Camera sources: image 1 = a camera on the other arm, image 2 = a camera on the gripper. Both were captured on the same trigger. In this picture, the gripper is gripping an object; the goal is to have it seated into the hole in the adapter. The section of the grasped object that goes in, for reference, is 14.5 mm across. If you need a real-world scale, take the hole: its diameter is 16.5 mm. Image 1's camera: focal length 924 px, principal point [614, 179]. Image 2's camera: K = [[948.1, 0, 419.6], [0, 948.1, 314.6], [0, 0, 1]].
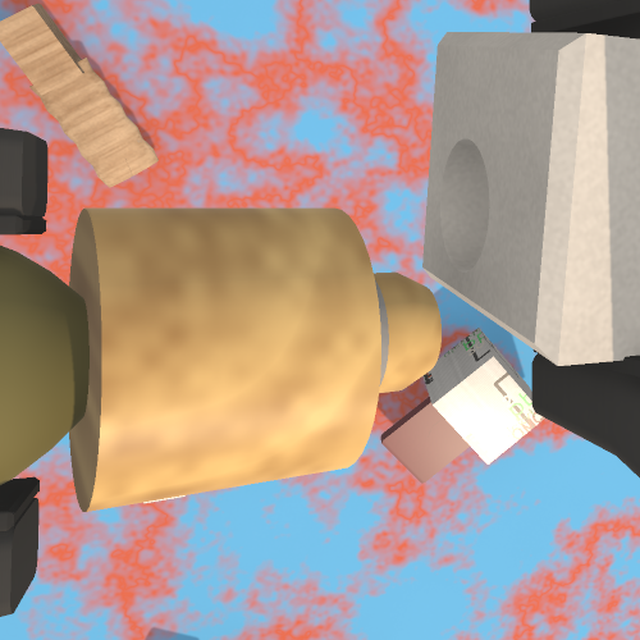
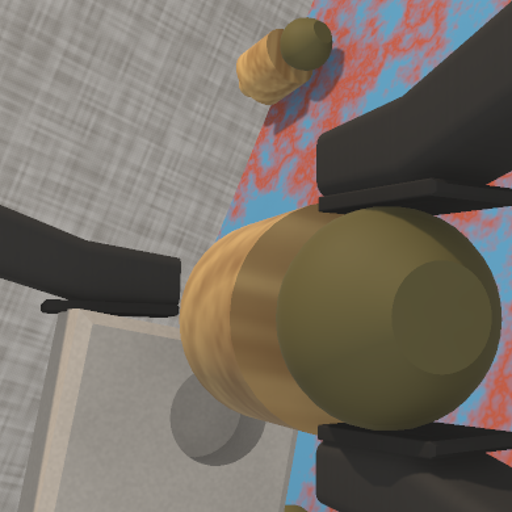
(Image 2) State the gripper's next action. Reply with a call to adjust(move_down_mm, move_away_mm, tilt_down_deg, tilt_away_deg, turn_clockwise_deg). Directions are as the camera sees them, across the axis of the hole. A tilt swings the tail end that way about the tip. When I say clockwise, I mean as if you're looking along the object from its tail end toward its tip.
adjust(15.9, -2.7, 0, 5, 0)
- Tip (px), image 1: [423, 328]
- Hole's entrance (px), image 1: [463, 205]
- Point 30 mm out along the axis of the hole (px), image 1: [200, 203]
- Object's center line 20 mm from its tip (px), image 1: [258, 342]
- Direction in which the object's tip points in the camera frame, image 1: [0.81, 0.02, 0.58]
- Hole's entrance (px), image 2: [219, 415]
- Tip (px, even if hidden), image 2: [256, 321]
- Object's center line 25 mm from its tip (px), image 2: [311, 320]
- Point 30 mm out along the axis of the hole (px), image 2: [298, 434]
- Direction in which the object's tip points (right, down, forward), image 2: [-0.46, 0.01, 0.89]
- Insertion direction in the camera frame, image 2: [-0.54, 0.00, 0.84]
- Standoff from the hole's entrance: 3.4 mm
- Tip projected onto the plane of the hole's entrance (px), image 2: [248, 321]
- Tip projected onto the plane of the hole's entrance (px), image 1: [449, 327]
